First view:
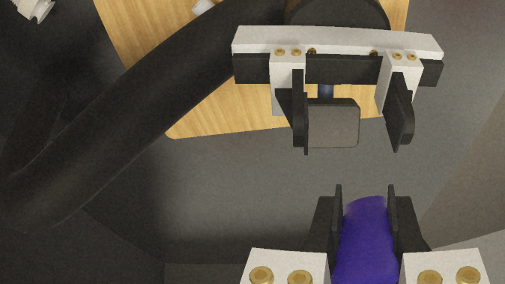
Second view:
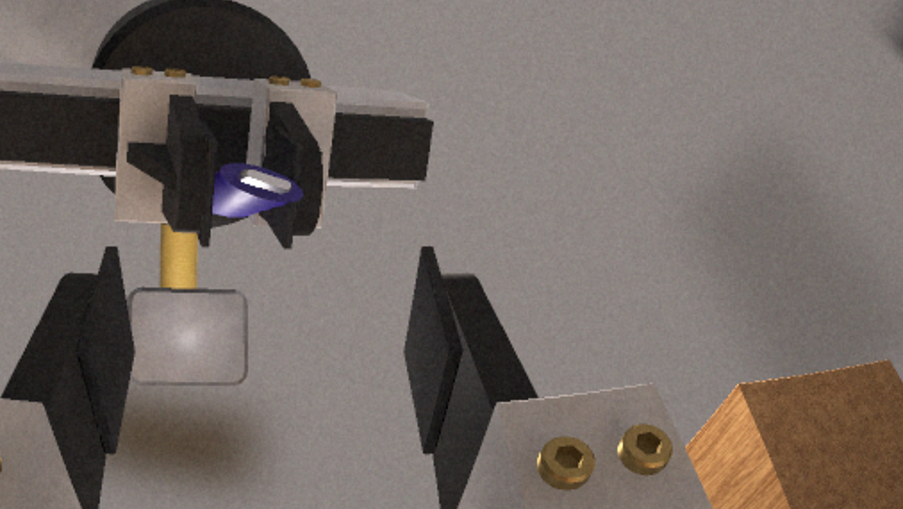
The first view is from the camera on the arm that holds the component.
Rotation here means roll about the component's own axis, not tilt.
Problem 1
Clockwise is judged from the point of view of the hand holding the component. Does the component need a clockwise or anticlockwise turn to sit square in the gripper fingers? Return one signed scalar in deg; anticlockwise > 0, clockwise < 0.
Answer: -16
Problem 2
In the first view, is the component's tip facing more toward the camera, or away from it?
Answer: Away
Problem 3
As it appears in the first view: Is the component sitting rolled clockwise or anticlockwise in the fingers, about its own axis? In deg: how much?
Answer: 16° anticlockwise
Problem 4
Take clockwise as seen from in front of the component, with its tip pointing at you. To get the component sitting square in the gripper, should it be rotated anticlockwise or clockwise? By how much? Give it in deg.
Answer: 16° anticlockwise
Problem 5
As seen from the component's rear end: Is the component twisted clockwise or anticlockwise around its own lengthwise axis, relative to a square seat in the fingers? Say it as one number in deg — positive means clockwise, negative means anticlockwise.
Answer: -16
